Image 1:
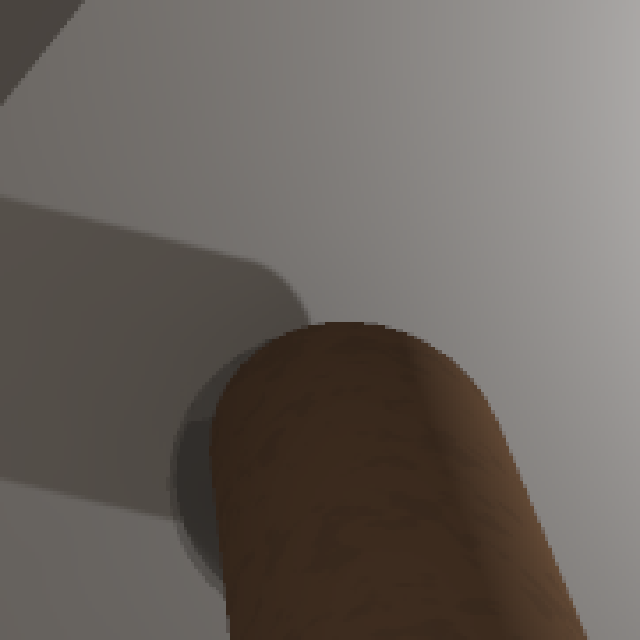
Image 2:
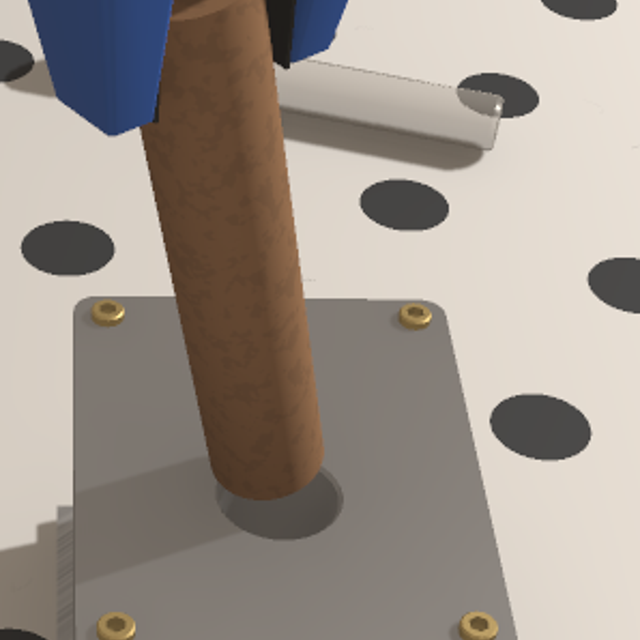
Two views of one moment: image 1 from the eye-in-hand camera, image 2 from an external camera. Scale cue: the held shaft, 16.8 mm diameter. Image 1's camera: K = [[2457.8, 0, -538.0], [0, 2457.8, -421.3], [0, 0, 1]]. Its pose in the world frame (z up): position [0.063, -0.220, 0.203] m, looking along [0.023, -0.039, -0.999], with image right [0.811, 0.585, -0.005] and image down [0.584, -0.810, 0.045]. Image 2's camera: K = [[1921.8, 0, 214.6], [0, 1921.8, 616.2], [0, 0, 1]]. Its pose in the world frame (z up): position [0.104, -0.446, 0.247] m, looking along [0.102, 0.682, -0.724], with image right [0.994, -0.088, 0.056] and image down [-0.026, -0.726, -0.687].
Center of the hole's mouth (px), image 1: [322, 480]
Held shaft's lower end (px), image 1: [356, 460]
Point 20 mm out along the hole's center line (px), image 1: [450, 633]
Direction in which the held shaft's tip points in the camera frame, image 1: [0.25, -0.05, 0.97]
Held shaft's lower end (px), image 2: [266, 454]
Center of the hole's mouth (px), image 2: [279, 495]
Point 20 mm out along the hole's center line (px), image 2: [290, 391]
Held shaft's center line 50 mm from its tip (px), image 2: [224, 206]
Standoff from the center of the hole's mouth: 5.5 mm
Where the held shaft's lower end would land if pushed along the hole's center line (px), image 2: [264, 482]
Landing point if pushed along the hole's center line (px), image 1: [324, 424]

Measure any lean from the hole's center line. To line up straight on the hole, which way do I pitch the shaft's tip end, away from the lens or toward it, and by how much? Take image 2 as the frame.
Toward the lens, 11°

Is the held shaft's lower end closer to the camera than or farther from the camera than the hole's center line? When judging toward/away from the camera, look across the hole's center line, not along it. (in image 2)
Farther

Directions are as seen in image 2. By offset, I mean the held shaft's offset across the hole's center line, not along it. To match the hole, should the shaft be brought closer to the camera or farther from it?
Closer

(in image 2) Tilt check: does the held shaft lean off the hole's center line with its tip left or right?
Right

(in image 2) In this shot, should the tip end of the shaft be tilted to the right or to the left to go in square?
It should be tilted to the left.

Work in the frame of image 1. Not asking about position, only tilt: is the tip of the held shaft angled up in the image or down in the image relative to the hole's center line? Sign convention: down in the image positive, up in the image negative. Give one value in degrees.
0

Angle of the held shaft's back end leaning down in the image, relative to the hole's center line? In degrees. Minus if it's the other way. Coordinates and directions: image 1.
0
